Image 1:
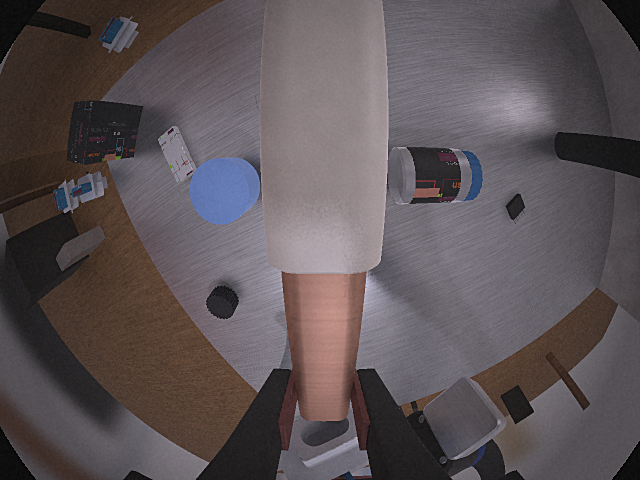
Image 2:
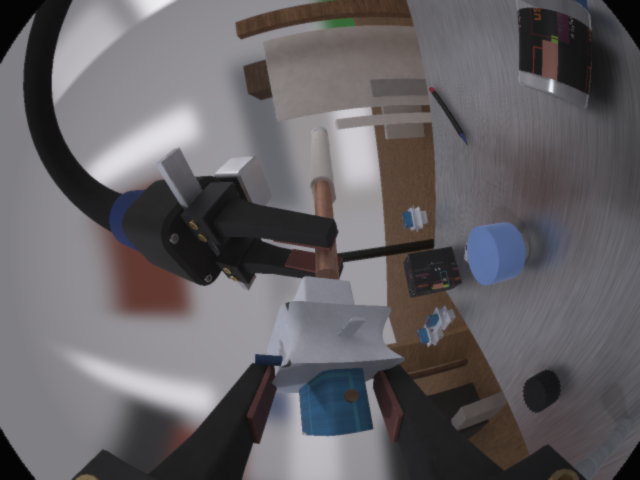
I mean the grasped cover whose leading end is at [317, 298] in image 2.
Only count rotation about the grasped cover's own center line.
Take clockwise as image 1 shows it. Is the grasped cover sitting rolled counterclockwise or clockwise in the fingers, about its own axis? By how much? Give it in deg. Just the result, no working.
18° counterclockwise
